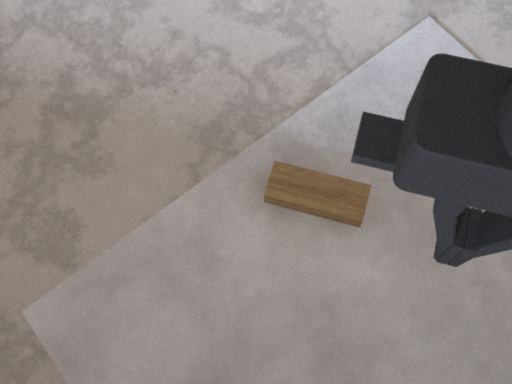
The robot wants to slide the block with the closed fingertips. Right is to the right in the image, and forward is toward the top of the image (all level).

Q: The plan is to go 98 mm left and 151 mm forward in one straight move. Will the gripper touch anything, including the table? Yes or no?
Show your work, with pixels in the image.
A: Path of the gripper's tip: (449, 245) to (266, 17)
Height above the table: 104 mm to 104 mm
Nothing is in the way.
Answer: No
